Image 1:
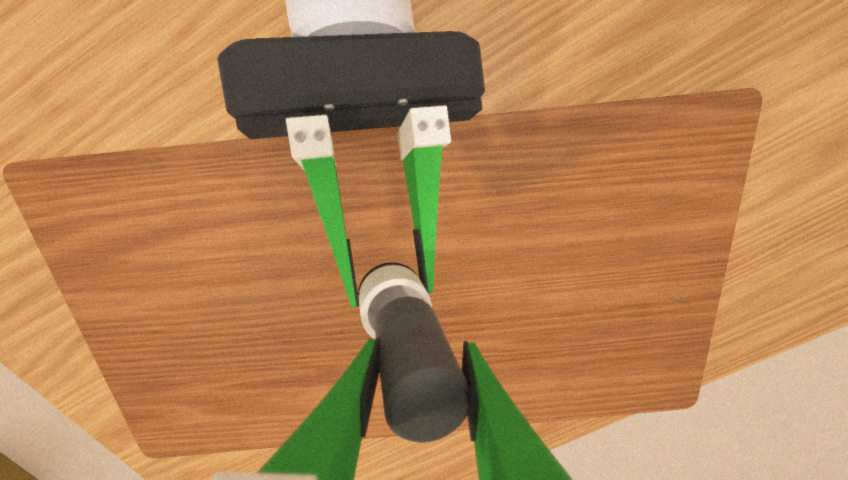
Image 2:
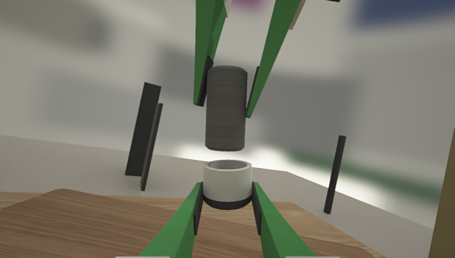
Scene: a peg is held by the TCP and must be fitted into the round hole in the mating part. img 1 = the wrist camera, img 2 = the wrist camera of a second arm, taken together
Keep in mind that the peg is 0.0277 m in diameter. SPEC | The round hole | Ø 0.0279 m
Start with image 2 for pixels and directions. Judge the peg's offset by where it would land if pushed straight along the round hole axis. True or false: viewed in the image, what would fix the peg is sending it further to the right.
True
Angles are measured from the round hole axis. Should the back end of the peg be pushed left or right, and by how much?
Left, 2°
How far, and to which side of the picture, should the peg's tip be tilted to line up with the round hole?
2° to the right
